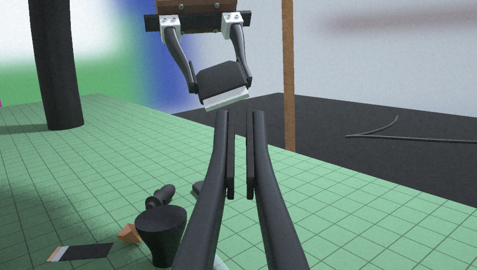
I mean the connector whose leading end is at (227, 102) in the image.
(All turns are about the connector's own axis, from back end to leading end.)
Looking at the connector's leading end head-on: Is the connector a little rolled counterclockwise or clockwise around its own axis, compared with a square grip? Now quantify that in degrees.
18° counterclockwise

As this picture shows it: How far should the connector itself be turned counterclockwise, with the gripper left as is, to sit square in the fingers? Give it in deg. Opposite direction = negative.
-18
